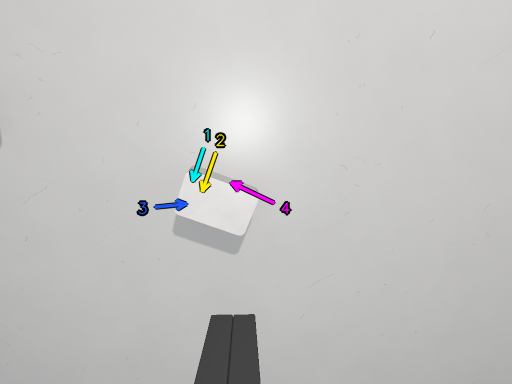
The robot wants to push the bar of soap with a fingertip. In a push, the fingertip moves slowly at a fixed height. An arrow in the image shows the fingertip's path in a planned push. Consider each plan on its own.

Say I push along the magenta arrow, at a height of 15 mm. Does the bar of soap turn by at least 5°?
Yes

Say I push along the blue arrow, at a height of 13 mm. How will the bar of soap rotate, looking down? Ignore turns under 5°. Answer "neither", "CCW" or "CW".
neither

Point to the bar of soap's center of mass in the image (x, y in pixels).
(217, 200)
